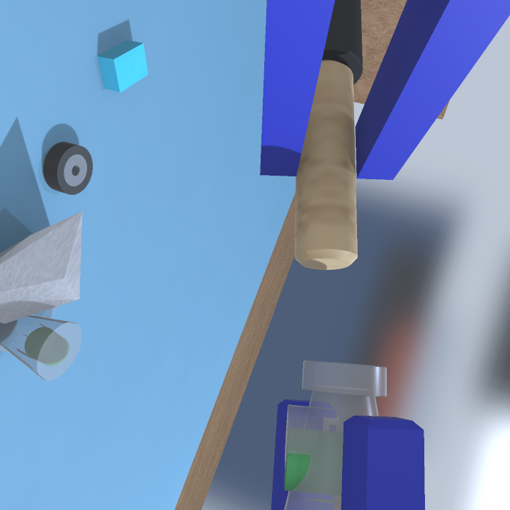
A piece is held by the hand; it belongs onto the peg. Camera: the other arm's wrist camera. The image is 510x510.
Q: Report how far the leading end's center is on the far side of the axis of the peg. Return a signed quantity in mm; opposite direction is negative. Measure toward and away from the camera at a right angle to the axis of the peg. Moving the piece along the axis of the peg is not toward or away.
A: +18.5
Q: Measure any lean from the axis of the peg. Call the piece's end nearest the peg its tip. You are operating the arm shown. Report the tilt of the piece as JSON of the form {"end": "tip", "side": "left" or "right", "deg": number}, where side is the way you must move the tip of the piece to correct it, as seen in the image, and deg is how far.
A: {"end": "tip", "side": "left", "deg": 2.5}
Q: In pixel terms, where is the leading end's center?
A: (344,363)
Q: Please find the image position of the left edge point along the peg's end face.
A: (301,264)
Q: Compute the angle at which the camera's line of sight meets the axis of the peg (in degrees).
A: 76.1
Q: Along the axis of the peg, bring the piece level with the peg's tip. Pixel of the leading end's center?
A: (343,278)
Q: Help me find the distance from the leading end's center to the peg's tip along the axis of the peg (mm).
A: 26.6
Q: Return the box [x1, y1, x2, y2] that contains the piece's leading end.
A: [303, 360, 386, 367]
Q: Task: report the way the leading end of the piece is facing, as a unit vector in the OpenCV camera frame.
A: [0.08, -0.97, 0.24]
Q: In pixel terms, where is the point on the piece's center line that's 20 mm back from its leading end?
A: (342,433)
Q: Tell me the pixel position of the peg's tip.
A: (325,264)
